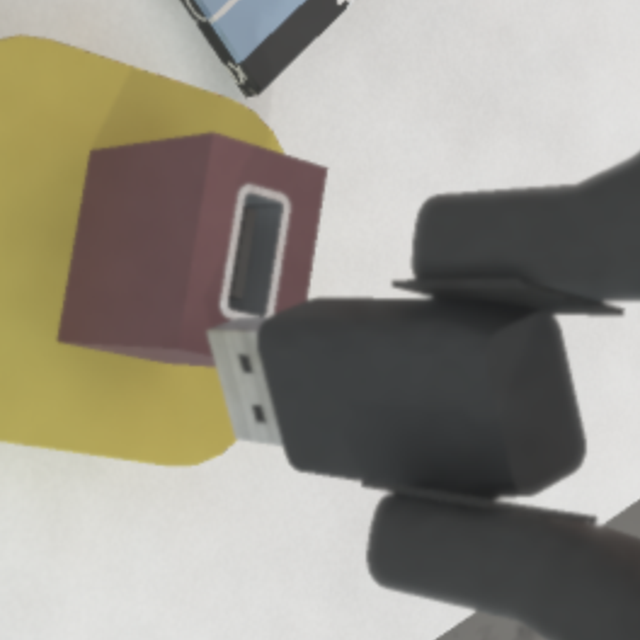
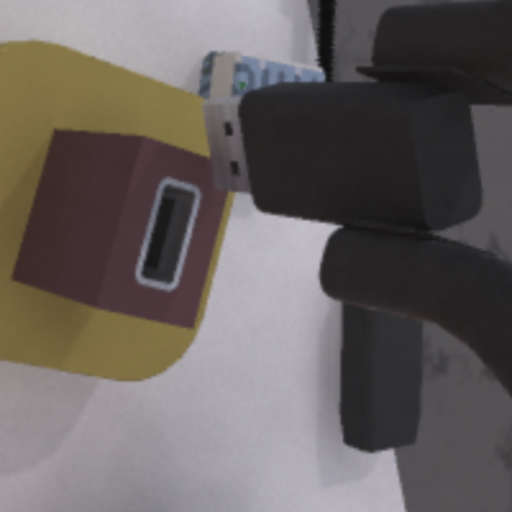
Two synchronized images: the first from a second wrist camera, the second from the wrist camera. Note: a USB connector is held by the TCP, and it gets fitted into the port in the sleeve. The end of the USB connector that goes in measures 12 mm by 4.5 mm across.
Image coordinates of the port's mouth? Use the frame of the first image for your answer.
(255, 255)

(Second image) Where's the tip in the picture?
(221, 142)

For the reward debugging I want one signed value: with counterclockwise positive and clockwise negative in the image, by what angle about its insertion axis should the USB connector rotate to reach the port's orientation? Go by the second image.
-29°

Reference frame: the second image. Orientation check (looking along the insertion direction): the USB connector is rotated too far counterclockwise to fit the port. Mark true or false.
True

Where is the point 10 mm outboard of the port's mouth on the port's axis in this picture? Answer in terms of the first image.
(312, 253)

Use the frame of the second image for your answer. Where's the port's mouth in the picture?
(168, 234)

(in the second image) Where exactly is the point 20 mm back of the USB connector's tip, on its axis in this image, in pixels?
(314, 150)

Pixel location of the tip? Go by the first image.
(237, 378)

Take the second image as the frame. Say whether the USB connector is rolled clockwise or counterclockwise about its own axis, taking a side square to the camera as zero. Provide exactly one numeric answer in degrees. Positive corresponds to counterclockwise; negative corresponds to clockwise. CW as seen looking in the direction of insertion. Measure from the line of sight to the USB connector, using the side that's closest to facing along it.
17

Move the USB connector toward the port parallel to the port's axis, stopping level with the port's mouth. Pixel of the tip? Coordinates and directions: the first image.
(218, 376)

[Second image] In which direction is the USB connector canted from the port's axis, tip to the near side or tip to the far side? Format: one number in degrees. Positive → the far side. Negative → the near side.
0

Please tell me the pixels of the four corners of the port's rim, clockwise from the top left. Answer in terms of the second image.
(164, 182), (196, 192), (172, 285), (139, 277)

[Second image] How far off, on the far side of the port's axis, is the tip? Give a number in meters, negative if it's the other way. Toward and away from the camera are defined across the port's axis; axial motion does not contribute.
0.004

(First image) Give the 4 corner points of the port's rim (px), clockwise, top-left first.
(245, 190), (284, 202), (266, 318), (226, 309)

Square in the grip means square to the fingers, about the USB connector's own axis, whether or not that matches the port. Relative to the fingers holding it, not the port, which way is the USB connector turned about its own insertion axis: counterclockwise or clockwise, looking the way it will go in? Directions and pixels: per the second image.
Counterclockwise

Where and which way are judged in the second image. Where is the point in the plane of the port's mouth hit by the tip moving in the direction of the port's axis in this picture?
(207, 141)

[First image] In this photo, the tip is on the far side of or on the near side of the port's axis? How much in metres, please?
0.004 m to the near side

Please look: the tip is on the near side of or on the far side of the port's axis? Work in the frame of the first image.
Near side
